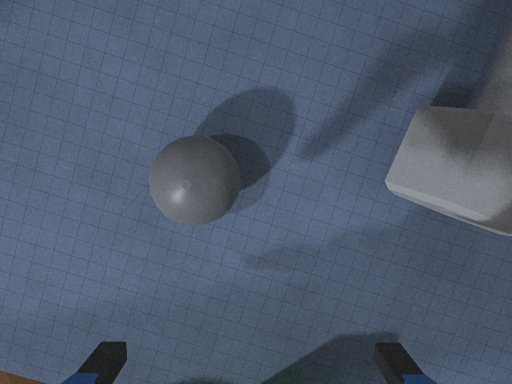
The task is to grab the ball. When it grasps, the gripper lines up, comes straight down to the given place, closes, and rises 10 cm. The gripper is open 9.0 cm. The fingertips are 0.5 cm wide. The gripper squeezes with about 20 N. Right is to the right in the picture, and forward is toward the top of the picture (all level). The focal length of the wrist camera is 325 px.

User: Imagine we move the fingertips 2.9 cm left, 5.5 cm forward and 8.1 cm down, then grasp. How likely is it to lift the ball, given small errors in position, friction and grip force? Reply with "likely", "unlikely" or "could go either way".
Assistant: likely

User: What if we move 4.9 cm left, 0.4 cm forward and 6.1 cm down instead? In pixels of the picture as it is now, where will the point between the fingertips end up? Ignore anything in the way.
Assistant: (163, 278)

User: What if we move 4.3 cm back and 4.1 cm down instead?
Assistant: (251, 382)
